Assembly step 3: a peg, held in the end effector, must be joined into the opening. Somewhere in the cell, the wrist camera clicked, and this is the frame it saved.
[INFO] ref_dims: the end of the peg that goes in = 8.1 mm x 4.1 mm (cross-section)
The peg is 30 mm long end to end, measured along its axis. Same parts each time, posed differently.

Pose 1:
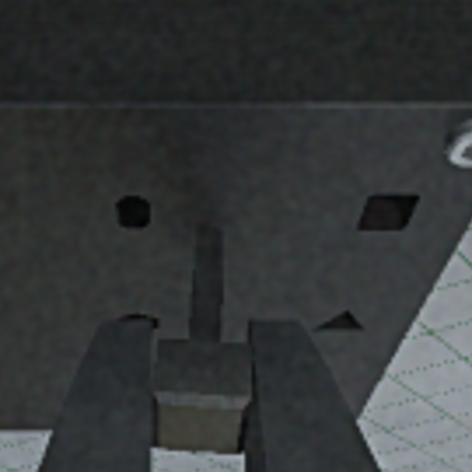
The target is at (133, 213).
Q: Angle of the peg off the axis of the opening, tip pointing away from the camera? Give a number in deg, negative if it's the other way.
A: 16
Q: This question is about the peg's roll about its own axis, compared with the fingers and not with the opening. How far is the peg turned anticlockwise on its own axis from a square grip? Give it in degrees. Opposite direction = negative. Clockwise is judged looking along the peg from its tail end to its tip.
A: -1
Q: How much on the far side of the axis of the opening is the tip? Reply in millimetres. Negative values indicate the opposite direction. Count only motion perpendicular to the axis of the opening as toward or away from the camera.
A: 7.3
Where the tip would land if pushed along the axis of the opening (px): (209, 240)

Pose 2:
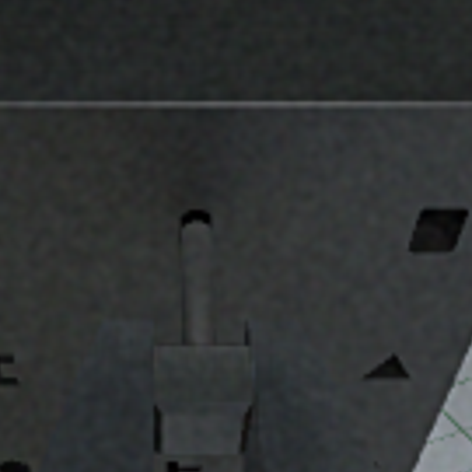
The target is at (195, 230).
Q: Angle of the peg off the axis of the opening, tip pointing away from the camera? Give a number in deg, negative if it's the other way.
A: 0
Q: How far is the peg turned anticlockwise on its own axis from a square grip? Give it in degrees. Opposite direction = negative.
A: 0
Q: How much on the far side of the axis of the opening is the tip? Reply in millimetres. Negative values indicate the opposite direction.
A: 0.0
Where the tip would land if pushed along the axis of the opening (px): (195, 230)

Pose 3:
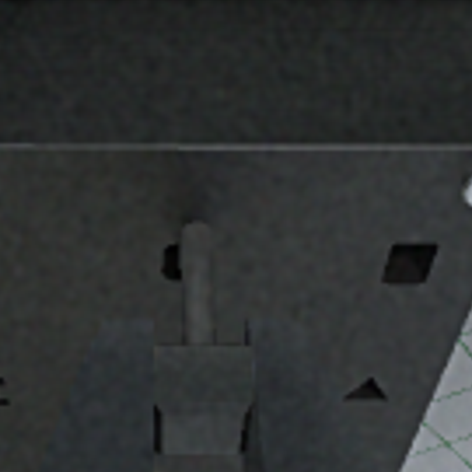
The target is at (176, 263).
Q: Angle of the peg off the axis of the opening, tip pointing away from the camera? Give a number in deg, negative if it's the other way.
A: 0
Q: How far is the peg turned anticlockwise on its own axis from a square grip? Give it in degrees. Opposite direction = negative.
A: 0
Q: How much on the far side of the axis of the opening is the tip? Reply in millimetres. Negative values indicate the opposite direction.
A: -6.7
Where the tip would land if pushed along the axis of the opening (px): (195, 230)

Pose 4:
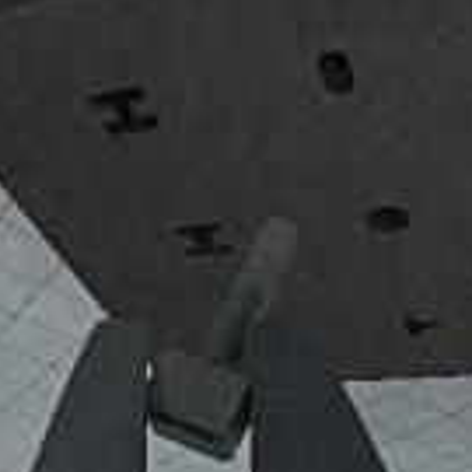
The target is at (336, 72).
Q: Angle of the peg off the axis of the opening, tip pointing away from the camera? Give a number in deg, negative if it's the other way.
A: -11
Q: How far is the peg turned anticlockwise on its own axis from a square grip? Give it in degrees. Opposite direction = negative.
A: 11
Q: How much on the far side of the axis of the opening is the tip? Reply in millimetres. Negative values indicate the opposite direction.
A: 1.9
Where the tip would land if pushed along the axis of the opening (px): (301, 80)

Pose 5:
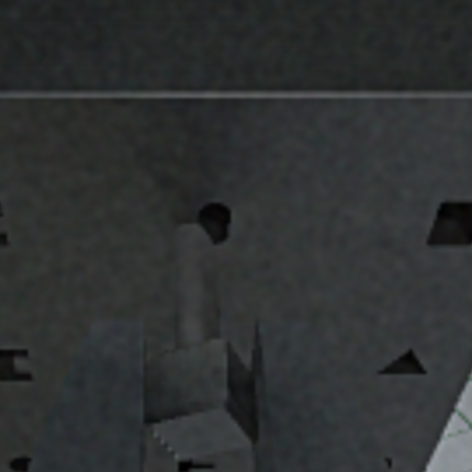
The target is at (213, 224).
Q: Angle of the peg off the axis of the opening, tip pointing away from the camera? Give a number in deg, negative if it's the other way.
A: 0
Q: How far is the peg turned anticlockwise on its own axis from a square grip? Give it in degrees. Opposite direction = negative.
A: 25
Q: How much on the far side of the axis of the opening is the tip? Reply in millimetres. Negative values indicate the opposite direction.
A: 0.8
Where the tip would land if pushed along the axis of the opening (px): (195, 229)

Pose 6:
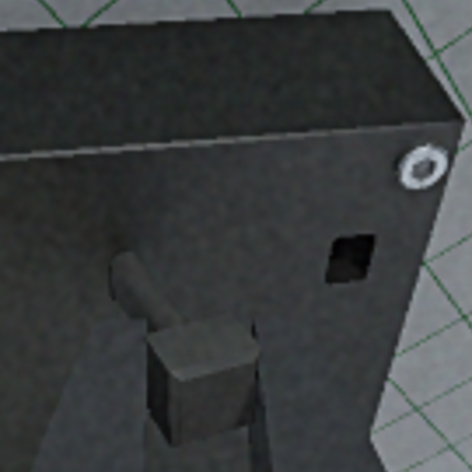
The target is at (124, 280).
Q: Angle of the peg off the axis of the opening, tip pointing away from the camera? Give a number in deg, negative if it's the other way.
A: 9
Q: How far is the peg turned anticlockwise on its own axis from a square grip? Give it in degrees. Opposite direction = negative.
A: 2
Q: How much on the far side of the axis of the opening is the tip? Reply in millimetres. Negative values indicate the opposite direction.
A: -1.5
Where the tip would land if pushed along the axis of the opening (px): (124, 272)

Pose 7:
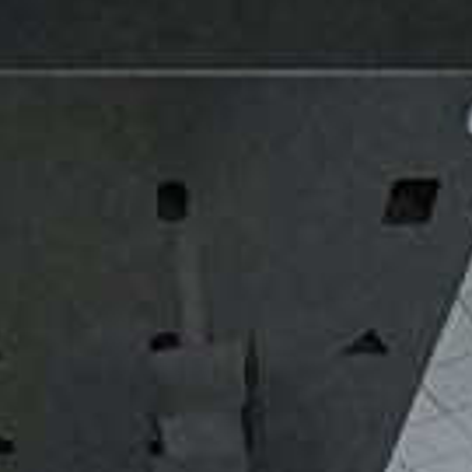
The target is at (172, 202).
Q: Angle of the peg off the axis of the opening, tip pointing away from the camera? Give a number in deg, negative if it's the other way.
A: -1
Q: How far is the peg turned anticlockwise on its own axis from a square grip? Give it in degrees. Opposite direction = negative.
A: 8
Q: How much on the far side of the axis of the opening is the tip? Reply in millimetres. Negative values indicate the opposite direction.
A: 0.7
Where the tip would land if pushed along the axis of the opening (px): (187, 205)

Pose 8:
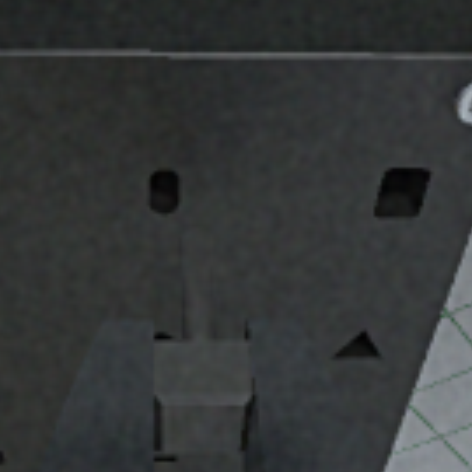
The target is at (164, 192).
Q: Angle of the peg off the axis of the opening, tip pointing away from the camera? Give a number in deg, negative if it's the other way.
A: 1
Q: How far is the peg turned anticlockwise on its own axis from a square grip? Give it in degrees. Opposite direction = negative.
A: 0
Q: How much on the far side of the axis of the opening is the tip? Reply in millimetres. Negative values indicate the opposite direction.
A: 3.4
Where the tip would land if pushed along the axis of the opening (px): (193, 209)
